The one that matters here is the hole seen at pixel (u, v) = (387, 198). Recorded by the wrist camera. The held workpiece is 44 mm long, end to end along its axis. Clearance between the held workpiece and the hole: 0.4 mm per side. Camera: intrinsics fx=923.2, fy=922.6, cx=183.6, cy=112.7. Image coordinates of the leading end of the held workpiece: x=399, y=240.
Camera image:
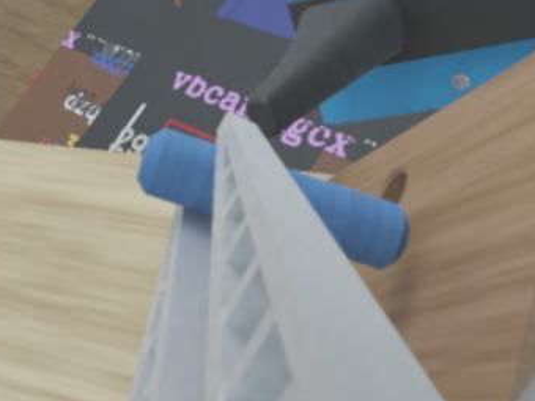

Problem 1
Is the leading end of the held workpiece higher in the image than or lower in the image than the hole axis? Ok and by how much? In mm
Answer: lower, 5.6 mm
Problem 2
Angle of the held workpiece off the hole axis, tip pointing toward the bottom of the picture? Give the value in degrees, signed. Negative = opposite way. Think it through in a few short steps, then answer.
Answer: Tip at x=399, y=240
30 mm back along its center line: x=225, y=184
If it were straight, that would be at x=235, y=159
The difference has a component of 27.0 px toward the bottom of the picture
At about 6.32 px/mm, that's 27.0 / 6.32 = 4.3 mm
Its back end leans asin(4.3 / 30) = 8° that way, so its tip points toward the top of the picture
Final answer: -8
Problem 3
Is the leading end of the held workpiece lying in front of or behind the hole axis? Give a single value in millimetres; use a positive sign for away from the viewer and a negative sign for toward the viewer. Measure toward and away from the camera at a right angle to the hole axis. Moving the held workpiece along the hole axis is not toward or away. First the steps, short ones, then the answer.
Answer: Tip at x=399, y=240, hole at x=387, y=198
Gap along the axis ≈ 3.6 mm
Pushed straight in, it lands at x=419, y=250
Its miss has a component of 51.3 px toward the viewer
Scale that way ≈ 2.12 px/mm
Offset = 51.3 / 2.12 = 24.2 mm
Final answer: -24.2
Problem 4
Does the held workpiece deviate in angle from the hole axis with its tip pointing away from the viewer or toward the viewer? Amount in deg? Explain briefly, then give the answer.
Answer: Tip at x=399, y=240
30 mm back along its center line: x=225, y=184
If it were straight, that would be at x=235, y=159
The difference has a component of 0.2 px away from the viewer
At about 1.16 px/mm, that's 0.2 / 1.16 = 0.2 mm
Its back end leans asin(0.2 / 30) = 0° that way
Final answer: 0°
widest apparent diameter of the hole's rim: 62 px
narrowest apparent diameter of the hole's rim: 21 px
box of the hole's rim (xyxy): [370, 170, 404, 226]
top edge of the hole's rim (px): x=401, y=170
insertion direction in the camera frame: [0.89, 0.45, 0.11]
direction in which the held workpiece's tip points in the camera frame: [0.94, 0.31, 0.10]
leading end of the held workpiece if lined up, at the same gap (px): x=370, y=190
